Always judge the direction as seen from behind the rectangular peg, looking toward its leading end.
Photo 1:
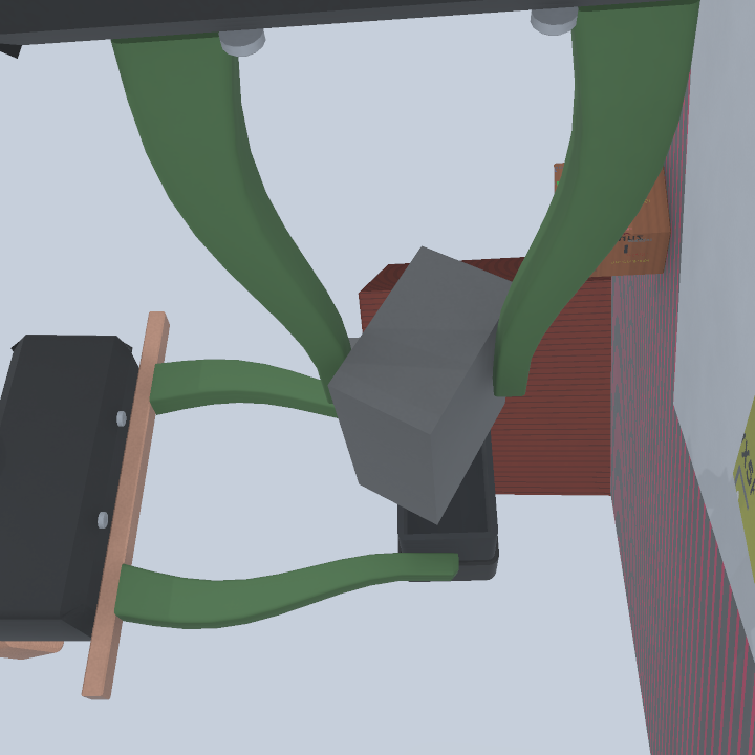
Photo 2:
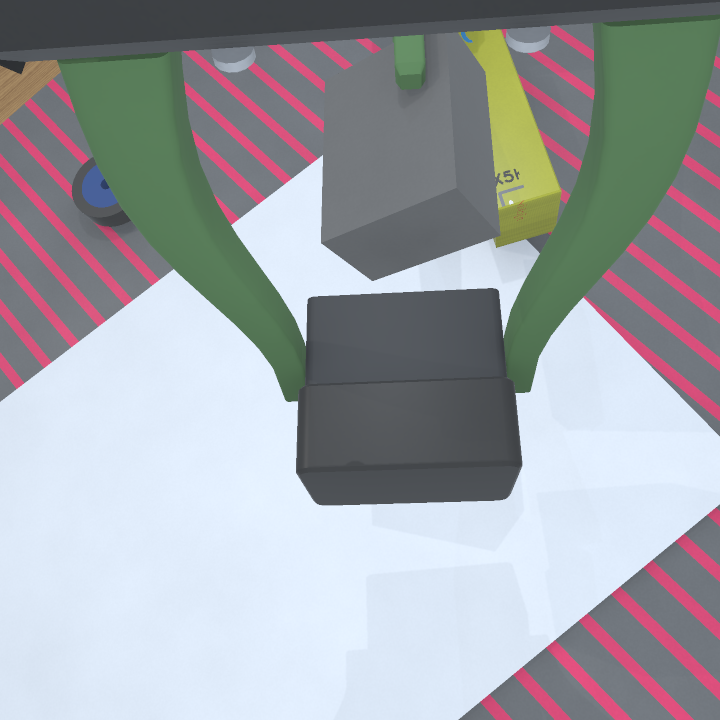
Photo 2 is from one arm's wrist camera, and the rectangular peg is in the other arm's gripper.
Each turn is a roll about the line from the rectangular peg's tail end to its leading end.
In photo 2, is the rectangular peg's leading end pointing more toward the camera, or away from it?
toward

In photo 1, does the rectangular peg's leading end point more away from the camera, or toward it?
away

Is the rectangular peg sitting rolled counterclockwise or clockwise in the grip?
clockwise
